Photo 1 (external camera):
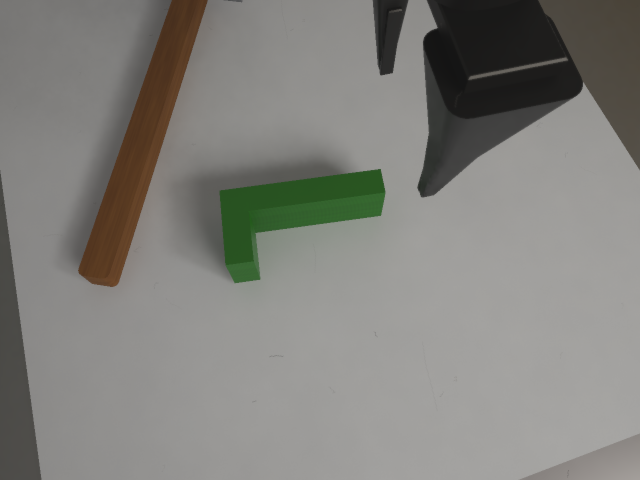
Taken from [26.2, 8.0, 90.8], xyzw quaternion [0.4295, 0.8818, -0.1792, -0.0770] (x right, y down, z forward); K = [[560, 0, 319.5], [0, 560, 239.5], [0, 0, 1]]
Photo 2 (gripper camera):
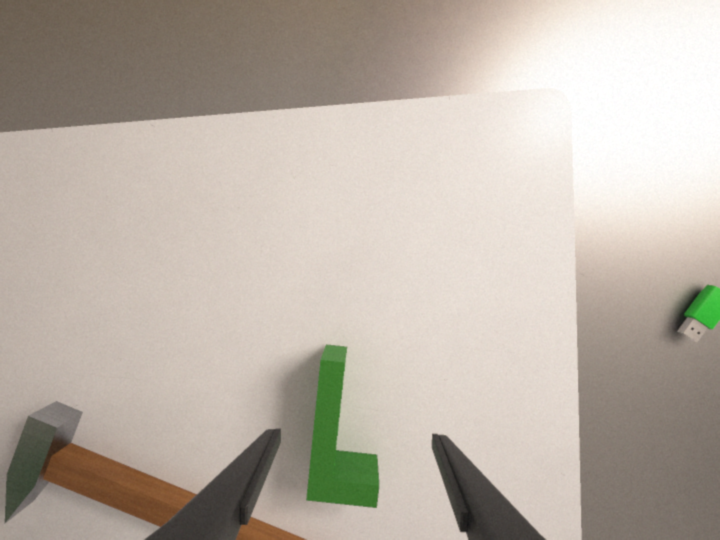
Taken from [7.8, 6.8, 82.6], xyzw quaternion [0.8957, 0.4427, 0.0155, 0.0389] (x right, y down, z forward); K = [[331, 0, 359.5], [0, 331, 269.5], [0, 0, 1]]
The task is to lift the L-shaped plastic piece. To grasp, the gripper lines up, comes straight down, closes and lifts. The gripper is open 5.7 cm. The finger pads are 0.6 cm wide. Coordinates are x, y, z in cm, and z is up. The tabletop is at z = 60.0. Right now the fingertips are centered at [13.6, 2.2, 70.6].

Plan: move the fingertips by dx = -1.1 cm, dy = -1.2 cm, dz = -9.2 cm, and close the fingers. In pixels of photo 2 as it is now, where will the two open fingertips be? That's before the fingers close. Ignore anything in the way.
[291, 352] and [377, 354]

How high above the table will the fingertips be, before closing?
1.4 cm

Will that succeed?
Yes.
